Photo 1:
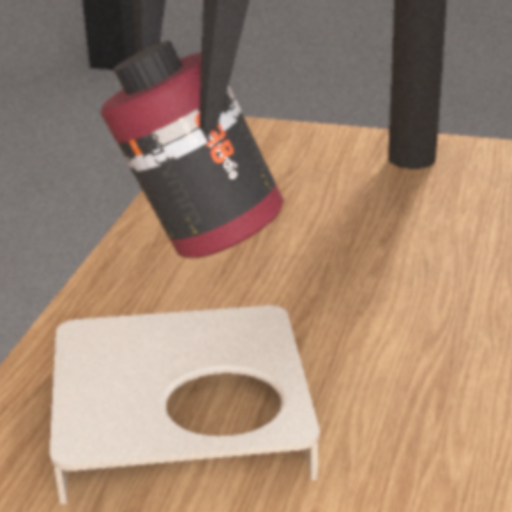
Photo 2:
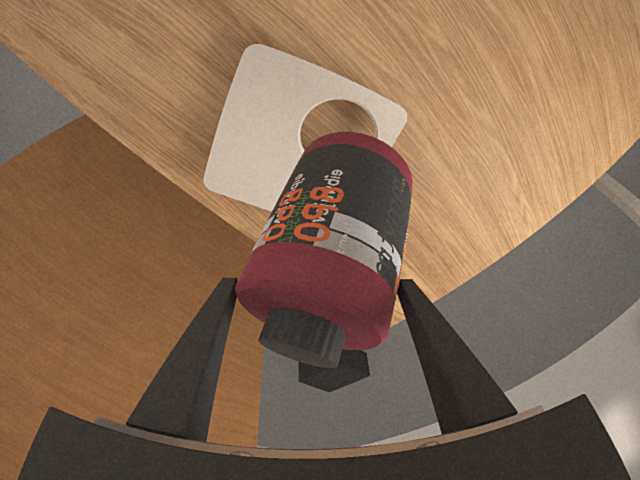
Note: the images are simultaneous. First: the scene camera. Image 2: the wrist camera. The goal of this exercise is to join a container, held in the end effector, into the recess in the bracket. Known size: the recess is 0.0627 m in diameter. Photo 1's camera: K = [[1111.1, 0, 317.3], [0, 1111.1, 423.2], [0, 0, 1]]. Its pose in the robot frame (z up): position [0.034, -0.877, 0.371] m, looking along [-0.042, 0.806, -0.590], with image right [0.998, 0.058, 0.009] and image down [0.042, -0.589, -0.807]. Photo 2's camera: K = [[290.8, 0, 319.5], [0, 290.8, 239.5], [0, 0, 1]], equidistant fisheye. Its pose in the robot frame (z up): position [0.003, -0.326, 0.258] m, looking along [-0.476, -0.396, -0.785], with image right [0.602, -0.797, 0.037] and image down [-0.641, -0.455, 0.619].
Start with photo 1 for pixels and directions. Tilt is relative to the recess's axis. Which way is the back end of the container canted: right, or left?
It's canted left.

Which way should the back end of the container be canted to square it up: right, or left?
It should be canted right.

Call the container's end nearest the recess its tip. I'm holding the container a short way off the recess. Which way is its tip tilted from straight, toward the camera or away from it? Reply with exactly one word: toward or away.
toward

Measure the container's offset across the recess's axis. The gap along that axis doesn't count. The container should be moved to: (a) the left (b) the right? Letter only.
a

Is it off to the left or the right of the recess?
right

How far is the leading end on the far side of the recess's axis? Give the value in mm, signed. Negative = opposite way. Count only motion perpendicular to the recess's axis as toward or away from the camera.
5.1

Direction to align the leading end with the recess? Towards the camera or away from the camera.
towards
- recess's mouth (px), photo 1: x=223, y=399
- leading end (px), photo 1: x=231, y=229
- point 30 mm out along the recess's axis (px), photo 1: x=221, y=352
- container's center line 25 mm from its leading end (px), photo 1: x=208, y=183
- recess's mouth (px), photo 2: x=338, y=136
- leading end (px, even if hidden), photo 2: x=355, y=177
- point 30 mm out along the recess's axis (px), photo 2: x=342, y=149
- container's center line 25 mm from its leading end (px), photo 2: x=343, y=213
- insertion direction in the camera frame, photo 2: [-0.04, -0.62, 0.78]
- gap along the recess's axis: 97.9 mm
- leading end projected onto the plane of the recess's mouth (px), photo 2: x=337, y=125
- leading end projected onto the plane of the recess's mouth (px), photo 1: x=238, y=393

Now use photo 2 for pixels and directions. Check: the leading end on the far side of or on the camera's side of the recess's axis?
camera's side
